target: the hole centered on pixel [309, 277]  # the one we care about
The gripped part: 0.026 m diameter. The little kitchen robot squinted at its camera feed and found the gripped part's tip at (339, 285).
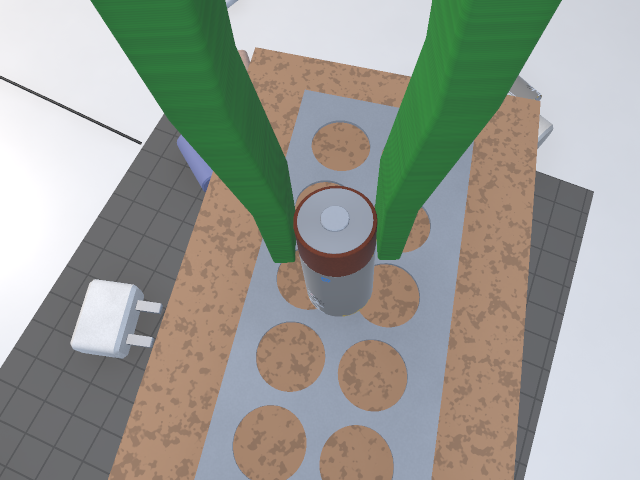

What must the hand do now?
Swing the gripped part's rear end 5° to the right and 7° nearer to the camera, pivoting on its tip. Move the gripped part 12.3 mm to the left and 3.3 mm further from the camera. Then slide it straight in.
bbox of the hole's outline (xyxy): [276, 247, 341, 309]
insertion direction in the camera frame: [-0.02, 0.37, 0.93]
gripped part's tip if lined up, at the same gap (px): (309, 275)
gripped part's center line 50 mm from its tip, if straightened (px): (348, 239)
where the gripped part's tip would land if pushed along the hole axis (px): (339, 288)
